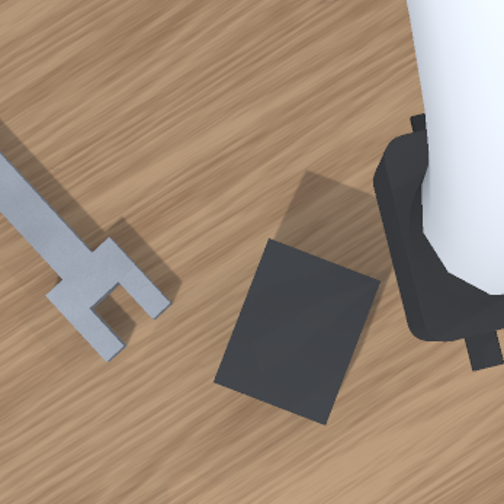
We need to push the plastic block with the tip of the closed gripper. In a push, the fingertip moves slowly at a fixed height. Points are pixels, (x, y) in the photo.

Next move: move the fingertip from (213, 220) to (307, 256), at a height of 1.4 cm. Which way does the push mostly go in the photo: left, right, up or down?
right

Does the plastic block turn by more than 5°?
Yes.
